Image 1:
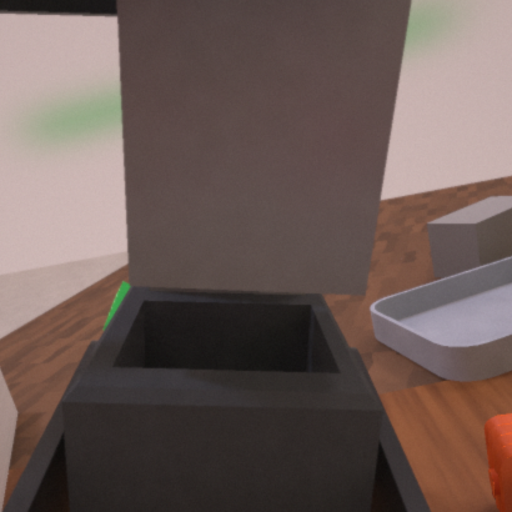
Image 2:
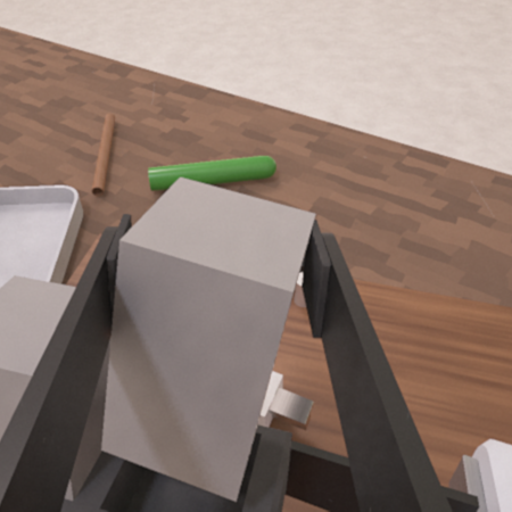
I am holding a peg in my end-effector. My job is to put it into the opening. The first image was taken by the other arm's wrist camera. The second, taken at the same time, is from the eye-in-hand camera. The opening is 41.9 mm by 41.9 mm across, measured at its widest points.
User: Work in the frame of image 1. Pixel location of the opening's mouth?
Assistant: [227, 331]
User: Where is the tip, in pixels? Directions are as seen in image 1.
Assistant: [246, 250]
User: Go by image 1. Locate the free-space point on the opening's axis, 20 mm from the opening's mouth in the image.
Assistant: [229, 239]
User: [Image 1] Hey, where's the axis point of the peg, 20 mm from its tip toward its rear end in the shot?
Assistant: [251, 151]
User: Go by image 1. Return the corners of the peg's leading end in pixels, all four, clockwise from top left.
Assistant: [158, 217], [332, 223], [365, 295], [129, 286]
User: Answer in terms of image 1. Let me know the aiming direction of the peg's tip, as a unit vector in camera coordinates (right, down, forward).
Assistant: [-0.03, 0.89, 0.46]
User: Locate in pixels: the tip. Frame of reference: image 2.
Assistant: [190, 420]
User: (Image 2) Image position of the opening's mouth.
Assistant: [186, 468]
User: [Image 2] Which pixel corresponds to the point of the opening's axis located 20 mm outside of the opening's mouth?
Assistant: [186, 424]
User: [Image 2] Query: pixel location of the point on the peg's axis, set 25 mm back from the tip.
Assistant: [201, 362]
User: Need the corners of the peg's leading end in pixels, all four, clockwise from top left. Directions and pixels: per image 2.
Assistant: [155, 358], [265, 396], [235, 501], [101, 450]
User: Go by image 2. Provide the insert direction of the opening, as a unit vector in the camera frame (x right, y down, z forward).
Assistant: [-0.02, 0.90, 0.43]
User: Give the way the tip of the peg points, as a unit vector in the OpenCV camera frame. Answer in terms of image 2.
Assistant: [-0.16, 0.88, 0.45]
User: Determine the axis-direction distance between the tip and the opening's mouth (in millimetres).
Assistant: 17.9
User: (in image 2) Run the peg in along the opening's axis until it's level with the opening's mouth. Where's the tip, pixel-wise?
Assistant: [190, 459]
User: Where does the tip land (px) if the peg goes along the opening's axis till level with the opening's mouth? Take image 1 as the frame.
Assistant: [243, 331]
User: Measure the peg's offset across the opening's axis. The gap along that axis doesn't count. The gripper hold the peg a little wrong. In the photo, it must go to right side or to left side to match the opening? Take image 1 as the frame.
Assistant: Left side
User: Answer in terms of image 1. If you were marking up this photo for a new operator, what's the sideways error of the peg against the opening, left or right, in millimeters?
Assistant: Right, 3.5 mm
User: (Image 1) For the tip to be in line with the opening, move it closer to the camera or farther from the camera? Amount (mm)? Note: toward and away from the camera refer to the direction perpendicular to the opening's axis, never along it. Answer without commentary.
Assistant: 0.0 mm
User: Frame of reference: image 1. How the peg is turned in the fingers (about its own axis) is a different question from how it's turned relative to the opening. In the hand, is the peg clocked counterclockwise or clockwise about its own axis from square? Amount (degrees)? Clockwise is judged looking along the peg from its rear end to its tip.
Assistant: 15 degrees clockwise
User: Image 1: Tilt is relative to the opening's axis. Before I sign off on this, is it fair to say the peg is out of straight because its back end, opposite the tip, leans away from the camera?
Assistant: No
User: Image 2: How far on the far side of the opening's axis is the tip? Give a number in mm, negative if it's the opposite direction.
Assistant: 3.3
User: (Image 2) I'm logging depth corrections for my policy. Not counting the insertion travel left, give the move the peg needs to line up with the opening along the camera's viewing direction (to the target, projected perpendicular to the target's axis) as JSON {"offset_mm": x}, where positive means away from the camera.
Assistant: {"offset_mm": -3.3}
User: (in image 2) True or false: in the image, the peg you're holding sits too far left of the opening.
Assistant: False
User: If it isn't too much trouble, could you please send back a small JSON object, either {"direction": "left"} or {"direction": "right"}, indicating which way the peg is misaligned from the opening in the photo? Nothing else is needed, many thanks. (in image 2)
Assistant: {"direction": "right"}
